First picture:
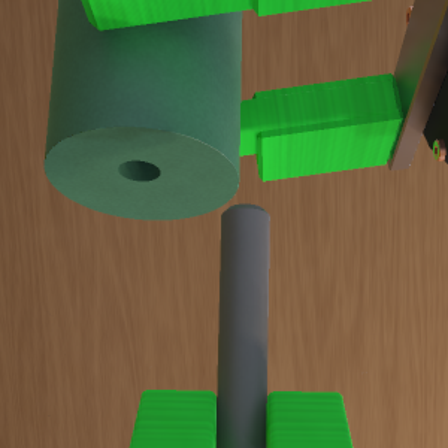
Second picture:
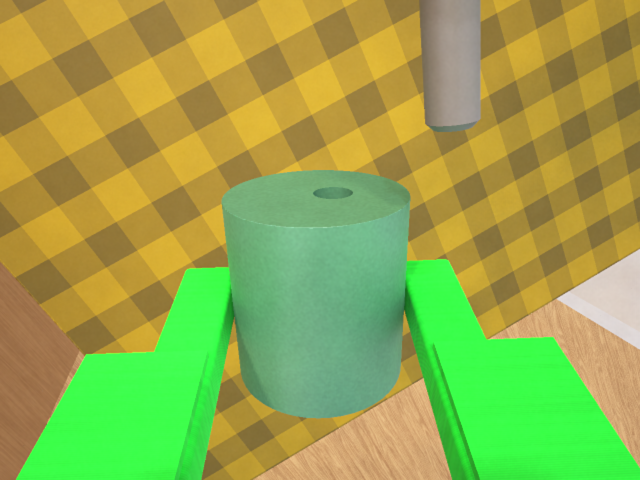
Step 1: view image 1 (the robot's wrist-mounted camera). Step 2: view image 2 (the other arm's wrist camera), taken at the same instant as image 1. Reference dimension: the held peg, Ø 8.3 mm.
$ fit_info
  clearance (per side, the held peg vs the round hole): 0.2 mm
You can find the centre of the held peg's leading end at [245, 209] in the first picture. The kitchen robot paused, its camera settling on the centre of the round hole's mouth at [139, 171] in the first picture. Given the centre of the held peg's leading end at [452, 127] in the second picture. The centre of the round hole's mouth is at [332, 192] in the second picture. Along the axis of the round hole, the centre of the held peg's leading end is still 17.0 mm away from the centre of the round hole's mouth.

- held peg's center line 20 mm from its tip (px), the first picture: [243, 325]
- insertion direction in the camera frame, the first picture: [0.02, -0.97, 0.23]
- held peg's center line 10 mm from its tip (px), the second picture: [450, 59]
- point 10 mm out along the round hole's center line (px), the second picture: [332, 146]
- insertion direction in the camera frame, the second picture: [0.02, 0.92, 0.39]
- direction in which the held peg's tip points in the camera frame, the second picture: [0.14, 0.91, 0.38]
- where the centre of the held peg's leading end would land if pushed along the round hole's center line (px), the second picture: [443, 229]
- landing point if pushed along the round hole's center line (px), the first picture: [247, 120]

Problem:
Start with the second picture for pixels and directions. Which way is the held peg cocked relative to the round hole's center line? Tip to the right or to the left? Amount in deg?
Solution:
right, 7 degrees

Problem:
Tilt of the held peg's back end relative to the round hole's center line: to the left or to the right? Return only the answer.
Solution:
left

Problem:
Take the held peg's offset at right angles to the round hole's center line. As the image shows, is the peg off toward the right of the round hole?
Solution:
Yes

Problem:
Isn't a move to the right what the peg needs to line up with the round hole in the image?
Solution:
No

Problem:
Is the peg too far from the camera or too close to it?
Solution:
Too close to the camera, by 19.5 mm.

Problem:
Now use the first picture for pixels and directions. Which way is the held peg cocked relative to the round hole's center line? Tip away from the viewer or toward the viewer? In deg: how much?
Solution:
toward, 7 degrees
